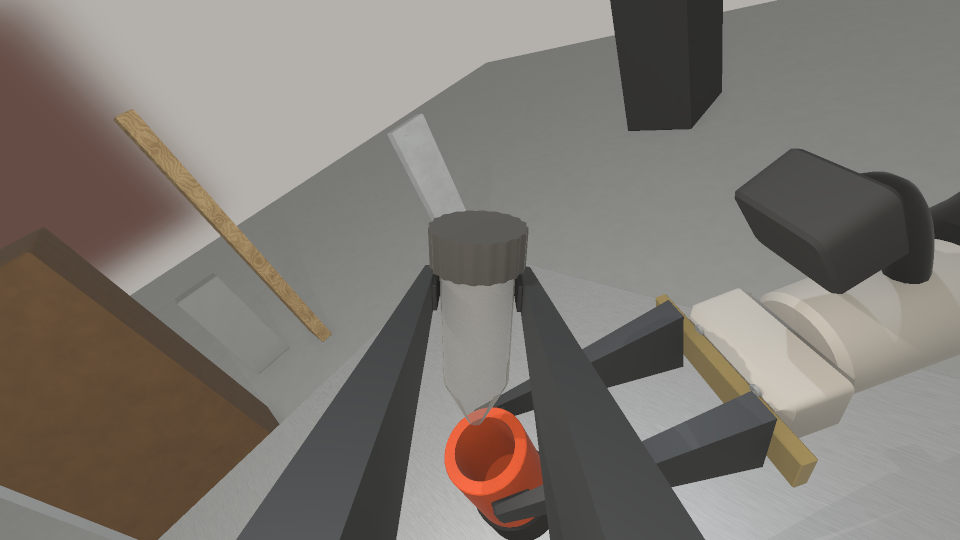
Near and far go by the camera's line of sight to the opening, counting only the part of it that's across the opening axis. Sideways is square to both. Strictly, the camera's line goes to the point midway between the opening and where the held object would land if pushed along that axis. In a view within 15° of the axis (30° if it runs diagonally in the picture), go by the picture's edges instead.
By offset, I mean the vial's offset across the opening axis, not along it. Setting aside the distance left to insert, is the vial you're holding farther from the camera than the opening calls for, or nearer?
Farther

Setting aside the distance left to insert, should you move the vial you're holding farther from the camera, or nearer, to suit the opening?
Nearer

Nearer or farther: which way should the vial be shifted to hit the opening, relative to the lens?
Nearer

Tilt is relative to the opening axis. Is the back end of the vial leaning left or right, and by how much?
Right, 25°

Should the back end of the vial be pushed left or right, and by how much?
Left, 25°

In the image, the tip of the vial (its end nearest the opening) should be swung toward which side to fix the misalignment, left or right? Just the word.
right
